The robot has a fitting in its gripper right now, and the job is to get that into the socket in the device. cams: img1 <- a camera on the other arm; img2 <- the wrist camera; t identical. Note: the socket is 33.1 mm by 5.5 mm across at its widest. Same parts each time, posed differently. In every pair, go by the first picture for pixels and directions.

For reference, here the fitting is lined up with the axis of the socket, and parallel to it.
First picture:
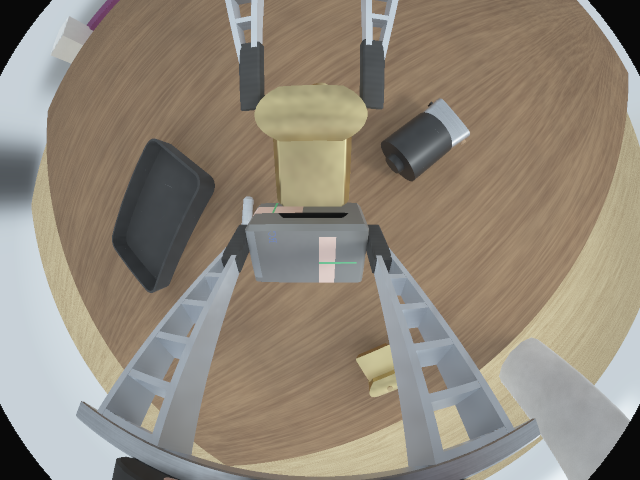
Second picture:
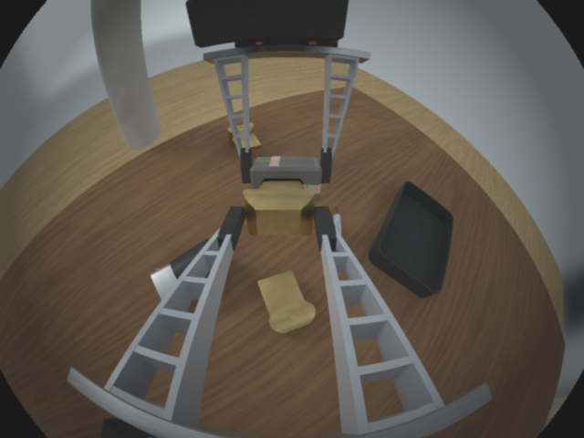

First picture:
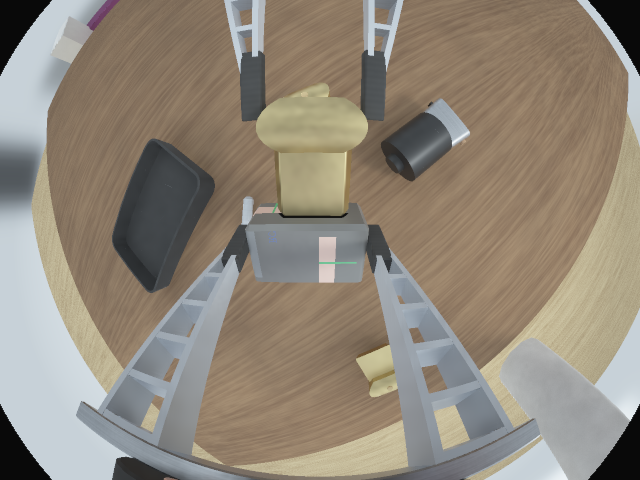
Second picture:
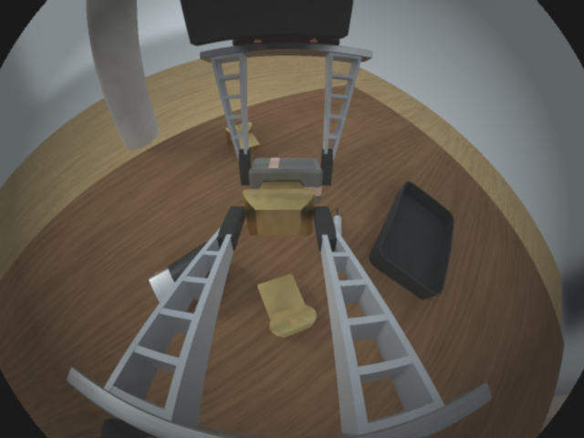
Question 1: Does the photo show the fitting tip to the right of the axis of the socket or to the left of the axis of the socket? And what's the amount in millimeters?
0.0 mm

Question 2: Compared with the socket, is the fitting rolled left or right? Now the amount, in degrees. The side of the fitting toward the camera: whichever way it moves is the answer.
0°

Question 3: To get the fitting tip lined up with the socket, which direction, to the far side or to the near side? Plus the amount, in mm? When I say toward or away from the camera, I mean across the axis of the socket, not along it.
0.0 mm
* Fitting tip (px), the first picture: [312, 213]
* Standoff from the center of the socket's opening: 1.0 mm

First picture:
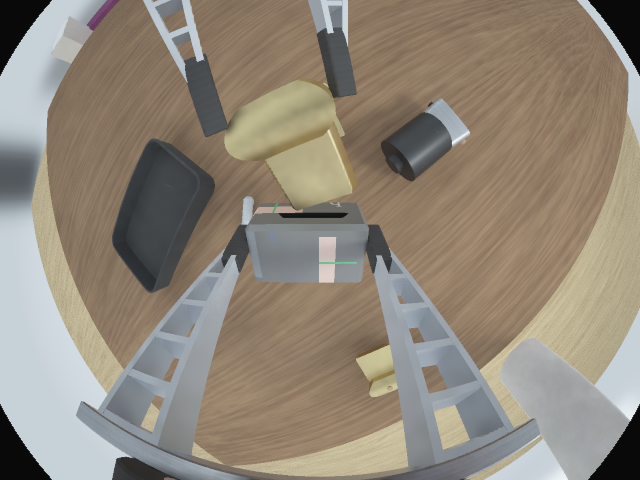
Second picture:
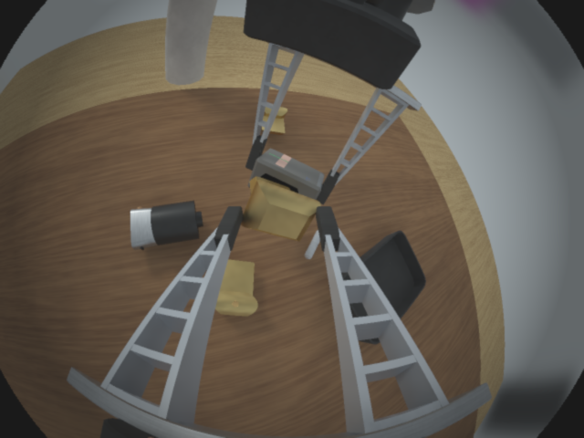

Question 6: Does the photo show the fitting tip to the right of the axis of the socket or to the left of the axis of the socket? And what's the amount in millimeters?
4.8 mm right

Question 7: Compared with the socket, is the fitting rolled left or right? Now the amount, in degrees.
3° left

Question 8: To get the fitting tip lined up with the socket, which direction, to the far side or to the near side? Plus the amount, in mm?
0.4 mm to the far side
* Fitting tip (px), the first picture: [323, 199]
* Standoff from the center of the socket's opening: 8.1 mm

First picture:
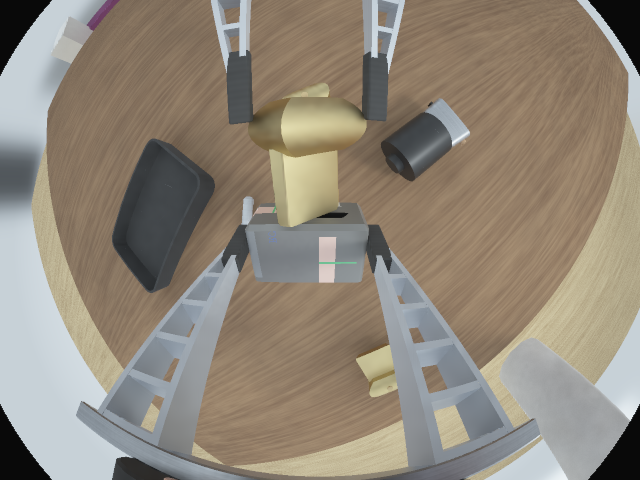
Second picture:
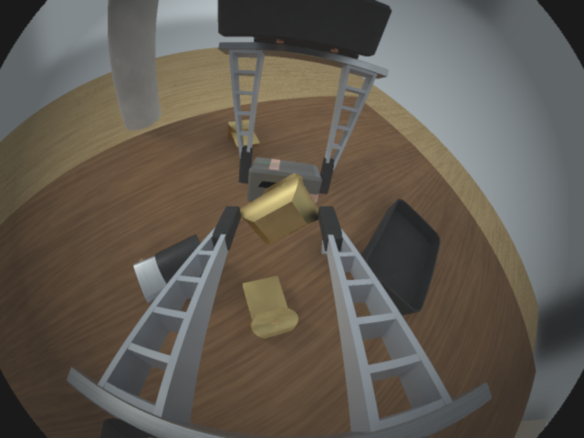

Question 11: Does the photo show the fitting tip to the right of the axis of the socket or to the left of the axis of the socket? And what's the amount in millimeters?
0.2 mm left

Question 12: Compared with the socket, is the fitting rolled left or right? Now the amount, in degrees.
39° right

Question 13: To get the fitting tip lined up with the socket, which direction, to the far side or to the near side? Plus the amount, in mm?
2.2 mm to the far side
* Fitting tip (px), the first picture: [312, 215]
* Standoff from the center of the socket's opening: 0.7 mm

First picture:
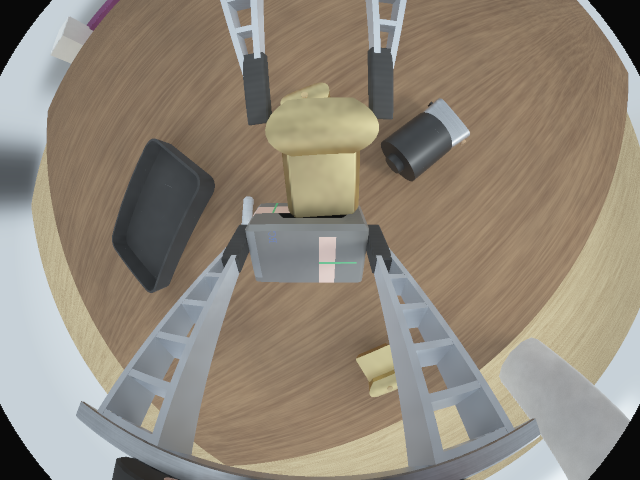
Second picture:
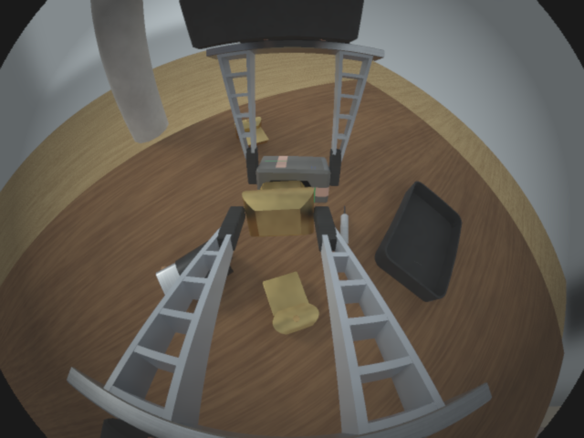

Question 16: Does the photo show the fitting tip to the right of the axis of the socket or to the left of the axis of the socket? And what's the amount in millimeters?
5.1 mm right

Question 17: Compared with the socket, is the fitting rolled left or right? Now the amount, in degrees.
3° right

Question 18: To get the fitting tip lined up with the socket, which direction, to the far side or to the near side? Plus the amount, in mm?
0.3 mm to the near side
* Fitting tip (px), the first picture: [324, 213]
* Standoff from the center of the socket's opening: 0.9 mm

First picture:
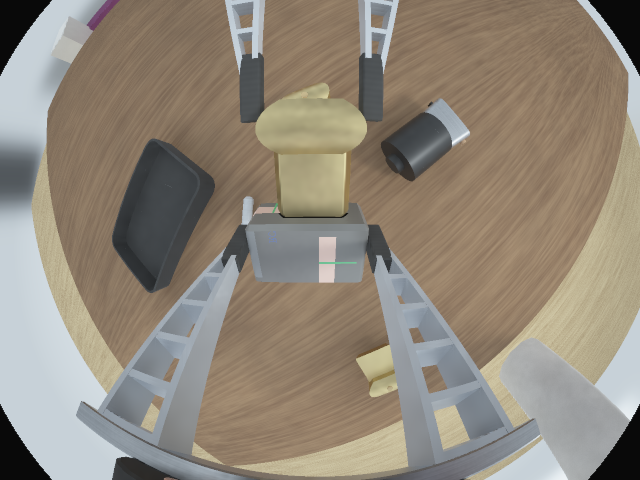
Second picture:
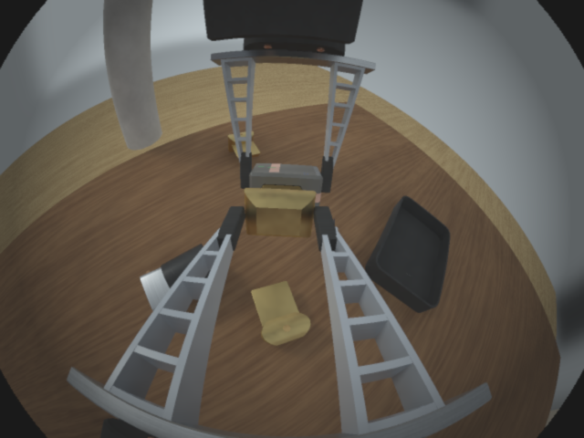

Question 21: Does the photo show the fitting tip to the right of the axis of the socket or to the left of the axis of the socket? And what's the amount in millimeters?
0.0 mm

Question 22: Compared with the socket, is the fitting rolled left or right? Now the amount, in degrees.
0°

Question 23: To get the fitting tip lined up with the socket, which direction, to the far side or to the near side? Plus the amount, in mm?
0.0 mm
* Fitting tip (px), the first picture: [313, 214]
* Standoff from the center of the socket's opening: 0.4 mm
